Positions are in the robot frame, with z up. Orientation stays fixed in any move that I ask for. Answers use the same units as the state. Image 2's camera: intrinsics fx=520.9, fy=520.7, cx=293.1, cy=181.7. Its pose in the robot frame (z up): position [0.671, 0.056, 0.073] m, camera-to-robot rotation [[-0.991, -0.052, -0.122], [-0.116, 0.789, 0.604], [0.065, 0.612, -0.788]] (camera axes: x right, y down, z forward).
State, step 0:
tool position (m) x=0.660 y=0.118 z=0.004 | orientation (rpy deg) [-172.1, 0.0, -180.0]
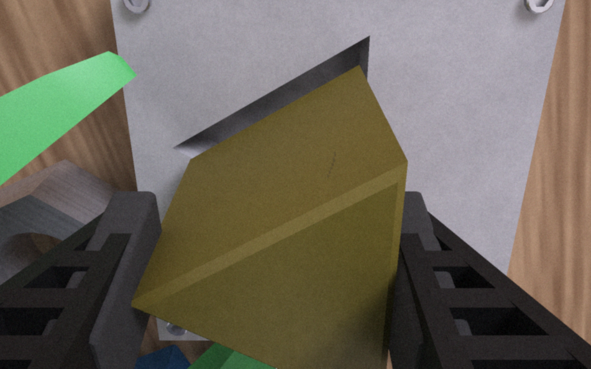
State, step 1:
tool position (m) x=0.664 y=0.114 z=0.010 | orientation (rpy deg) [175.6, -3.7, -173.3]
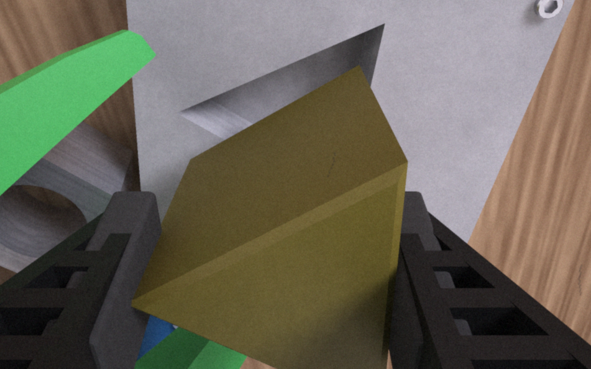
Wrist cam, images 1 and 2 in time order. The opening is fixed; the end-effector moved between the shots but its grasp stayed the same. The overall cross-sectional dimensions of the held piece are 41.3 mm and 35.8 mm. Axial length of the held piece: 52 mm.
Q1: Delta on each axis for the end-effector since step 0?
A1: x=0.004 y=-0.004 z=0.006
